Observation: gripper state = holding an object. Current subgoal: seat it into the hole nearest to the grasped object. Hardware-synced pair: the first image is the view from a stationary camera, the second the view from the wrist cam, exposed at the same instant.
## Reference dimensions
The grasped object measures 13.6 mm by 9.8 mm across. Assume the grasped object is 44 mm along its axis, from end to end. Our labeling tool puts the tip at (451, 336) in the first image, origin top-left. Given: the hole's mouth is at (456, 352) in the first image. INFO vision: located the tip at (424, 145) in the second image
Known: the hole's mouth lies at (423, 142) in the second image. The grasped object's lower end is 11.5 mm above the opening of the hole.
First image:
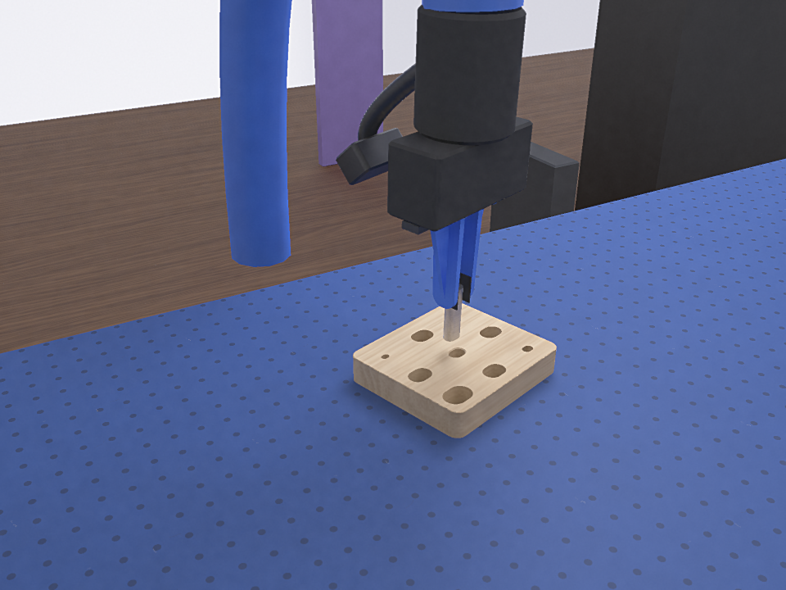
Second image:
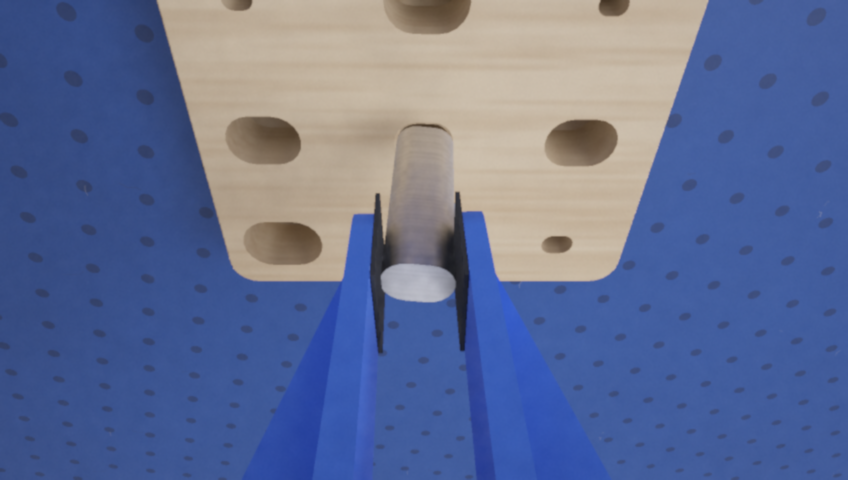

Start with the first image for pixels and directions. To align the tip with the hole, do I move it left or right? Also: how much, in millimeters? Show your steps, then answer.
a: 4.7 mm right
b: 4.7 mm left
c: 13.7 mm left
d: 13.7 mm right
Tip at (451, 336), hole at (456, 352)
Gap along the axis ≈ 11.5 mm
Pushed straight in, it lands at (450, 349)
Its miss has a component of 6.3 px left
Scale that way ≈ 1.33 px/mm
Offset = 6.3 / 1.33 = 4.7 mm
=> a

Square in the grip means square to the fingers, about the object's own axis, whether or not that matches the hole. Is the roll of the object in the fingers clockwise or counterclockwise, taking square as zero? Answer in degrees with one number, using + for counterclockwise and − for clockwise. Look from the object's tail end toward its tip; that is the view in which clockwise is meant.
-6

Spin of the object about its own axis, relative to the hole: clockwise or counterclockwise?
Clockwise

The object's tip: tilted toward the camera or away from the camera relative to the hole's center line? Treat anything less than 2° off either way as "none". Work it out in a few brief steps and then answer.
If it were straight, the object would be seen about 59° from end-on
It's seen about 54° from end-on
Its tail end leans 59 - 54 = 5° toward the camera, so its tip points away from the camera
=> Away

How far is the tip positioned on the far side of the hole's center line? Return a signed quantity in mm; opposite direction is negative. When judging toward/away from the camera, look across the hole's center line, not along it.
3.6

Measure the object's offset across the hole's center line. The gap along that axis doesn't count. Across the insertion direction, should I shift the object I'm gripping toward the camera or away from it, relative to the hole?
I should shift it toward the camera.
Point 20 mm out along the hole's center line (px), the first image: (458, 329)
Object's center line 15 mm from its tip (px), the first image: (452, 320)
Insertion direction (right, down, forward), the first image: [0.00, 0.88, 0.48]
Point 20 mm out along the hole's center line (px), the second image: (425, 186)
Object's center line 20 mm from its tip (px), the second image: (422, 198)
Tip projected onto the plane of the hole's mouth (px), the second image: (423, 121)

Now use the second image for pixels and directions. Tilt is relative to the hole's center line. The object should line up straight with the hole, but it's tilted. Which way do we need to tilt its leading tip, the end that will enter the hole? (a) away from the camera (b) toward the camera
a

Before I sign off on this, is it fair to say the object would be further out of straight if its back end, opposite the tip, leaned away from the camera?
Yes
